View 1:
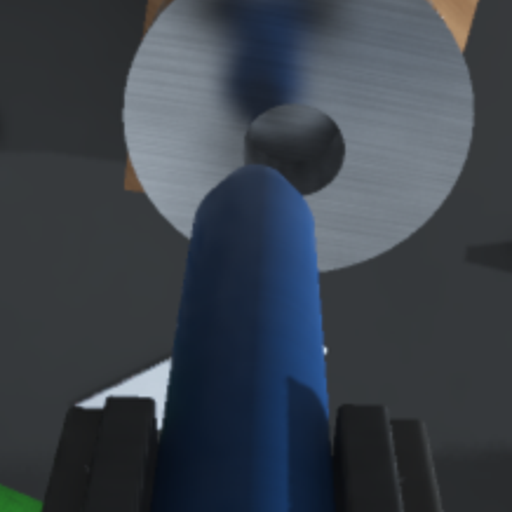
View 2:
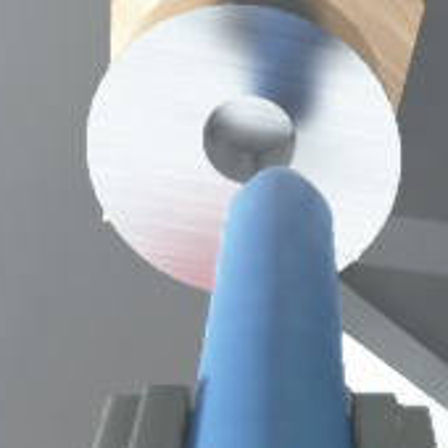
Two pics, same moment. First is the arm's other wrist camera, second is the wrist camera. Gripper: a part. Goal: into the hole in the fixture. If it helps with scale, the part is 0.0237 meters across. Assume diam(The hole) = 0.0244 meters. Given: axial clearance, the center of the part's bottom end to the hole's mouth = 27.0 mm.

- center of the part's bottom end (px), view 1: [255, 196]
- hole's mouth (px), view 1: [293, 151]
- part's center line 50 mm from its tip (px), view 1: [249, 339]
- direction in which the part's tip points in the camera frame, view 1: [-0.05, -0.58, 0.82]
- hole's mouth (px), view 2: [249, 142]
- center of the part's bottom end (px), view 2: [280, 195]
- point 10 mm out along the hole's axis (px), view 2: [247, 157]
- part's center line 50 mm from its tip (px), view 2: [275, 319]
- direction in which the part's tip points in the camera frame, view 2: [-0.05, -0.58, 0.82]
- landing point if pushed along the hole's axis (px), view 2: [282, 149]
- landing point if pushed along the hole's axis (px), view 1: [258, 144]

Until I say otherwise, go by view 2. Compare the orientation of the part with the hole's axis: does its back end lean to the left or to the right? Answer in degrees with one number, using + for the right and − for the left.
0

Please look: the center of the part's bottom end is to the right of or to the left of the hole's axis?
right

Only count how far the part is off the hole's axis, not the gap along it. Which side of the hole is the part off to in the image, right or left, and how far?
Right, 8.6 mm

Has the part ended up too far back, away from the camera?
Yes

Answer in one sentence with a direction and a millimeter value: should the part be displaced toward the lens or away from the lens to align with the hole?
It should be displaced 1.0 mm toward the lens.

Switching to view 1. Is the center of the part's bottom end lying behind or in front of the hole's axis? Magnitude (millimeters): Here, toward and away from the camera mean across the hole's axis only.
in front, 1.9 mm

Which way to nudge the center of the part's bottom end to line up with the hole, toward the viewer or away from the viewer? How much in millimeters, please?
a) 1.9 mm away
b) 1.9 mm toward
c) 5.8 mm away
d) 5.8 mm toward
a
